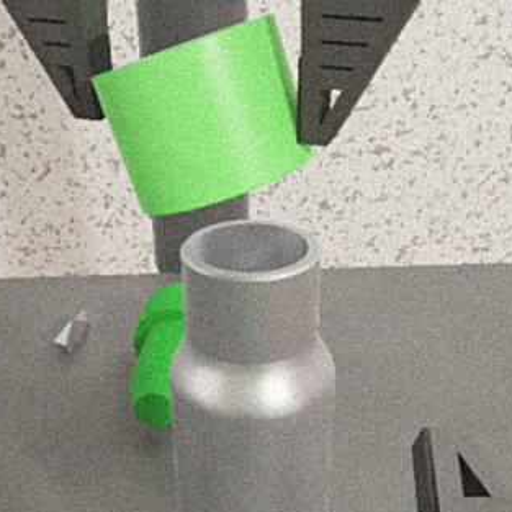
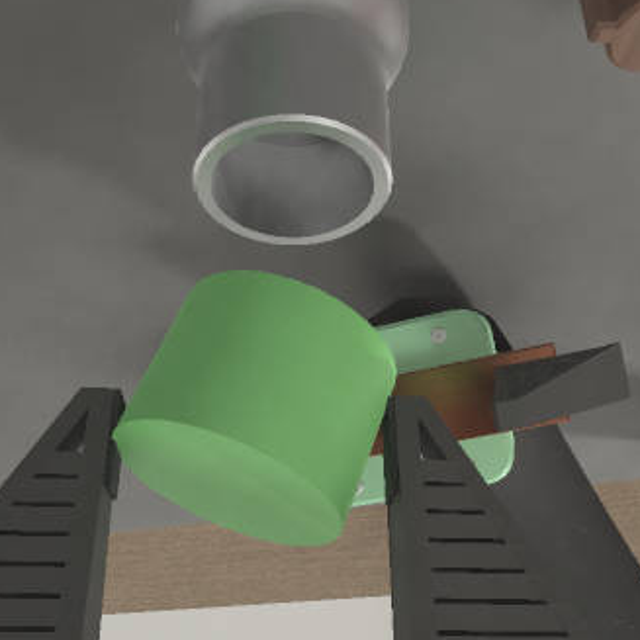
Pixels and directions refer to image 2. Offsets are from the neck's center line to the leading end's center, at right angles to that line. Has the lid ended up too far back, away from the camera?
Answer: Yes
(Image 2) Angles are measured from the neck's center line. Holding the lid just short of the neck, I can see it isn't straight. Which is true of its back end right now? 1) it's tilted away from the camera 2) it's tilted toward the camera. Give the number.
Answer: 2
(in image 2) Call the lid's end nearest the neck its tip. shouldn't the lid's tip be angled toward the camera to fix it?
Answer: yes
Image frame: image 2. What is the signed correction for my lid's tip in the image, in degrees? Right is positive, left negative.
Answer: -20.2°
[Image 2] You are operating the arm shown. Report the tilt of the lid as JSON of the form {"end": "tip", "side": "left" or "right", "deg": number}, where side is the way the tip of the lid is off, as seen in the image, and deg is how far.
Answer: {"end": "tip", "side": "right", "deg": 20.2}
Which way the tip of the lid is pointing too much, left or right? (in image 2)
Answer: It points too much to the right.
